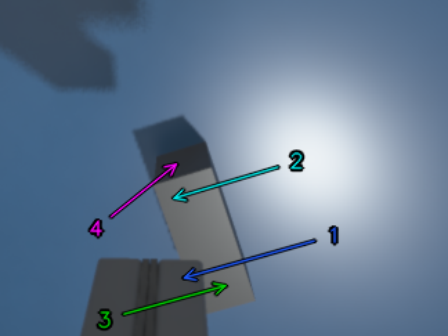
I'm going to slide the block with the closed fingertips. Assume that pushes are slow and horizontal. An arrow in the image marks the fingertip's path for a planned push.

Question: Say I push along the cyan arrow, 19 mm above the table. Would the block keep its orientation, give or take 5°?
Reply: No.
